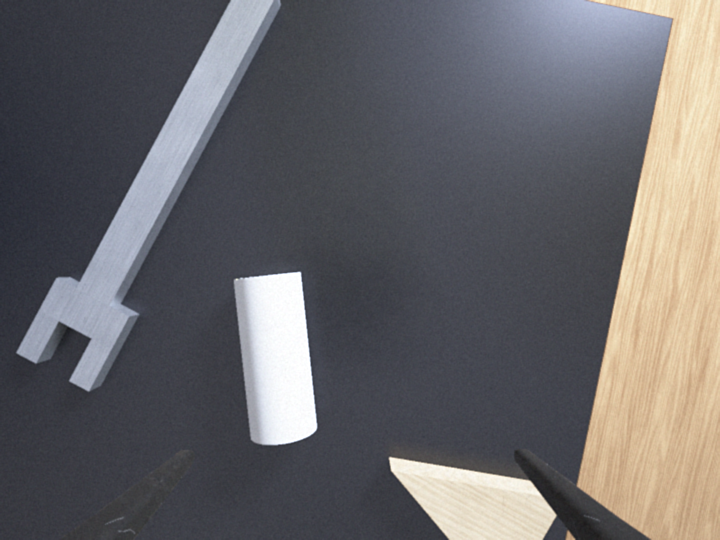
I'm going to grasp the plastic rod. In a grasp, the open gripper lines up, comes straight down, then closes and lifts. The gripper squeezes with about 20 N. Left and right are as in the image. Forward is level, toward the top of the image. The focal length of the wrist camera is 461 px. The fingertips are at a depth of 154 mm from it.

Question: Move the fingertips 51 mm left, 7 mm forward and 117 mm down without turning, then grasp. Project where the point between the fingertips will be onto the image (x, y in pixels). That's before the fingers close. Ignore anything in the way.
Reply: [267, 361]

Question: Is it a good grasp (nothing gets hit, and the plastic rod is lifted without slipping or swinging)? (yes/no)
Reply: no
